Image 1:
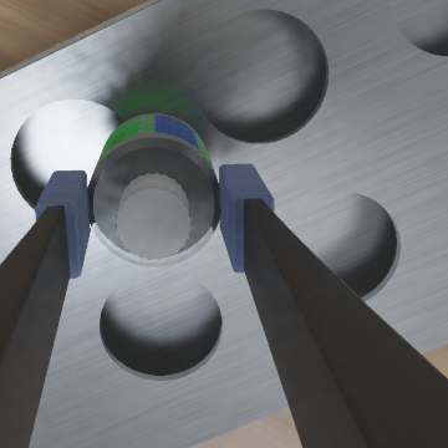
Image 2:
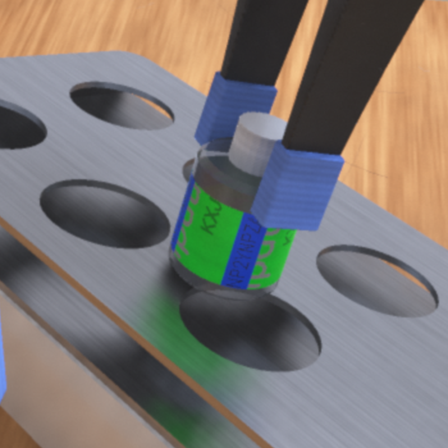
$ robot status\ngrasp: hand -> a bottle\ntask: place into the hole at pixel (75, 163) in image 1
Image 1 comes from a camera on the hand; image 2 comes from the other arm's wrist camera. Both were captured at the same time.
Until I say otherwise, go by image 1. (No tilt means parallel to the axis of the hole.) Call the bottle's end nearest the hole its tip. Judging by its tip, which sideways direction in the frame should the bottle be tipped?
Left
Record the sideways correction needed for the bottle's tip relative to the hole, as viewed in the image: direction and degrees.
Left, 2°
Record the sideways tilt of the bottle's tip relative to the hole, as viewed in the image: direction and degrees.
Right, 2°
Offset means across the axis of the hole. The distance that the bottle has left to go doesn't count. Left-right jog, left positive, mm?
25 mm
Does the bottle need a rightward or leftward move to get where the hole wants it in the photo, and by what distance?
Leftward, 25 mm
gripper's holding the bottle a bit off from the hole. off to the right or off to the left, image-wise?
to the right
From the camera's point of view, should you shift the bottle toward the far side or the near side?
The far side
